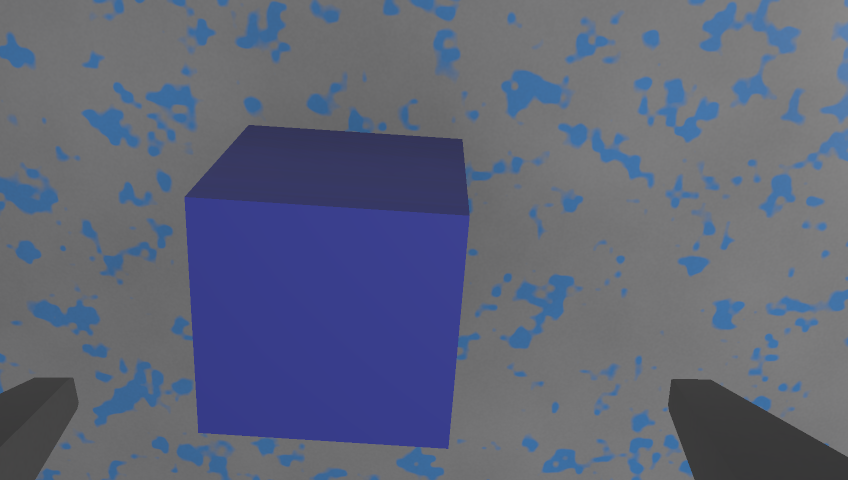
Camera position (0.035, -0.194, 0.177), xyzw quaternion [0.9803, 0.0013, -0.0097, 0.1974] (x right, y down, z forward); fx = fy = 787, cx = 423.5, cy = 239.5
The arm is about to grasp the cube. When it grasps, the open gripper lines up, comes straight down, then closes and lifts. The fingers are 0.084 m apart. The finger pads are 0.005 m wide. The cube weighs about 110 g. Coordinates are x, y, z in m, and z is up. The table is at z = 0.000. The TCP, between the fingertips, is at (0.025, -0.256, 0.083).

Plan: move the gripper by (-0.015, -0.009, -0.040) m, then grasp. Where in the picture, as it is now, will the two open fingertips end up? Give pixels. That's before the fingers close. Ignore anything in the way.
(95, 312) and (527, 313)

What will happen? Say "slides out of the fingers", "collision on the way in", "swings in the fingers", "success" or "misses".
success
